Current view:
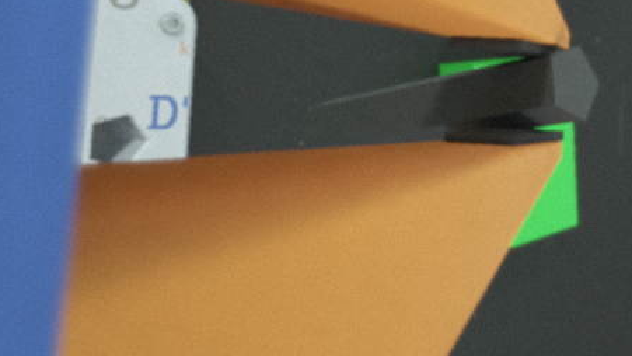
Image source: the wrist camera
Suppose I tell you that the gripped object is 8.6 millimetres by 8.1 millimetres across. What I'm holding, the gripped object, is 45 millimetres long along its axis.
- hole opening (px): (117, 141)
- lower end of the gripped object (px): (326, 129)
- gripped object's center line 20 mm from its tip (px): (424, 110)
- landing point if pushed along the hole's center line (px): (113, 115)
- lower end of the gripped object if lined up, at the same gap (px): (330, 164)
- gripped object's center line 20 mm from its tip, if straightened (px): (421, 136)
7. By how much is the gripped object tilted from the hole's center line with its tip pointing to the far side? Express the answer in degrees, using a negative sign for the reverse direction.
-0.5
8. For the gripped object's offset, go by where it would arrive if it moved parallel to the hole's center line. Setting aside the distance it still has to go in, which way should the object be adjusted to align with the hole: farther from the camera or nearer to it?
Farther
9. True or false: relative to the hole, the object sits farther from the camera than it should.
False
